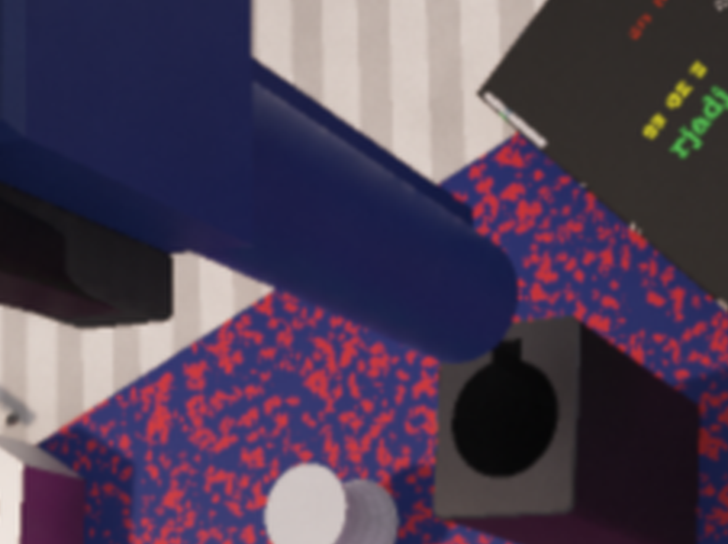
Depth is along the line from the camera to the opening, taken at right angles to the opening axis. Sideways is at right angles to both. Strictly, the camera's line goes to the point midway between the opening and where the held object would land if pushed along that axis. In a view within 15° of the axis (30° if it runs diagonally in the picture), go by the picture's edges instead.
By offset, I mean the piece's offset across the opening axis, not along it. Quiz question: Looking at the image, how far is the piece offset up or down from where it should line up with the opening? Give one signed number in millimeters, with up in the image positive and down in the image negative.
+11.3 mm
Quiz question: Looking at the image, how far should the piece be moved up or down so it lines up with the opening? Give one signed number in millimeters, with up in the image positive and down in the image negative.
-11.3 mm
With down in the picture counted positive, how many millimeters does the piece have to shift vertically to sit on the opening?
11.3 mm
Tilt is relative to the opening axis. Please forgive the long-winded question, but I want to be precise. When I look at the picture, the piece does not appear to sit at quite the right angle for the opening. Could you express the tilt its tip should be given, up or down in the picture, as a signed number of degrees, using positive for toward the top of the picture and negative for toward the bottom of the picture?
-2.1°
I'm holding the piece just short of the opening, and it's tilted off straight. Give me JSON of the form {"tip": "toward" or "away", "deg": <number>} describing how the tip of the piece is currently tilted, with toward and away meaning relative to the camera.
{"tip": "away", "deg": 5.0}
